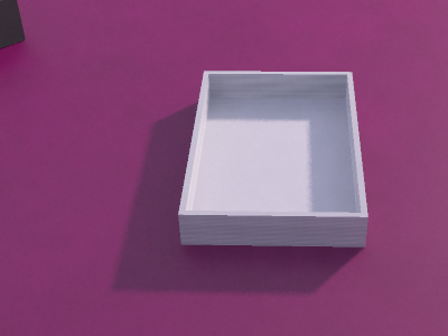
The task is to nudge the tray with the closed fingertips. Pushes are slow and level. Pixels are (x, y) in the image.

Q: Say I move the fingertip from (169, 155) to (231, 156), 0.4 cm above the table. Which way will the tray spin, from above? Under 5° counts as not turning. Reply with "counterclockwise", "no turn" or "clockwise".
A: no turn
